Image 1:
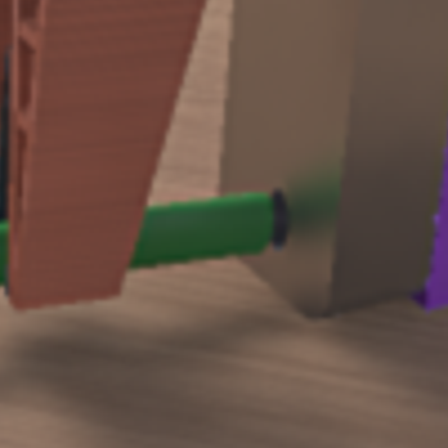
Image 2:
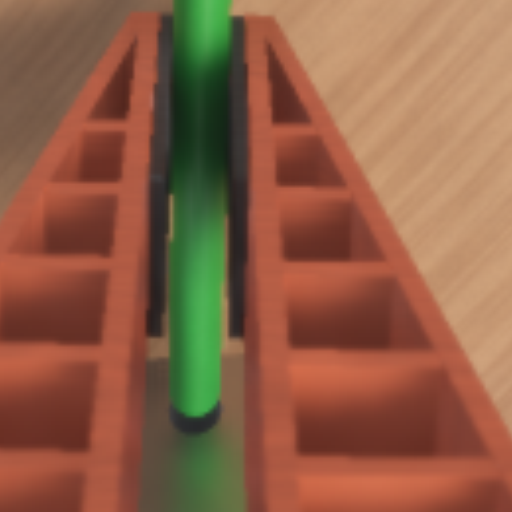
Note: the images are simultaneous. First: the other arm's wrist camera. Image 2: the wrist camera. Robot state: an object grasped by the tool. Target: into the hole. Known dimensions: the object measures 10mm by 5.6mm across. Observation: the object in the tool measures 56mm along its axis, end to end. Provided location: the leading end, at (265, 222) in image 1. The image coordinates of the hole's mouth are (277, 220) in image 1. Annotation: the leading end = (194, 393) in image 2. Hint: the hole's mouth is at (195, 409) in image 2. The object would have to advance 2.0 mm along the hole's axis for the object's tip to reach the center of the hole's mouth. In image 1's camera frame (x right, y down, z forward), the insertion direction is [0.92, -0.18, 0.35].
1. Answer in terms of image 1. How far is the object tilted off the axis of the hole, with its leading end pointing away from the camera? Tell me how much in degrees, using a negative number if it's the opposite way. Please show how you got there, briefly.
If it were straight, the object would be seen about 60° from end-on
It's seen about 62° from end-on
Its back end leans 62 - 60 = 2° further from the camera, so its leading end points nearer to the camera
So: -2
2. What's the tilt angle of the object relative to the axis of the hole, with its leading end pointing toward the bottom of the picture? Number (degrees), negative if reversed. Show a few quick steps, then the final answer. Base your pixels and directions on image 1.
Leading end at (265, 222)
10 mm back along its center line: (204, 230)
If it were straight, that would be at (206, 236)
The difference has a component of 6.9 px toward the top of the picture
At about 6.98 px/mm, that's 6.9 / 6.98 = 1.0 mm
Its back end leans asin(1.0 / 10) = 6° that way, so its leading end points toward the bottom of the picture
So: 6
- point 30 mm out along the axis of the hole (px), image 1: (96, 263)
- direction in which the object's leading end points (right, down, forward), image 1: [0.95, -0.09, 0.31]
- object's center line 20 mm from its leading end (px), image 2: (197, 230)
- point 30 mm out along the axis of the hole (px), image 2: (176, 153)
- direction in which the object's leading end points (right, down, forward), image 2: [-0.02, 0.90, 0.44]
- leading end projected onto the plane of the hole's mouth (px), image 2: (195, 409)
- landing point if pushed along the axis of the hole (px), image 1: (277, 219)
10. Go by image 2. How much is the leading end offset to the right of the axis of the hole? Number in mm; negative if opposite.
0.0
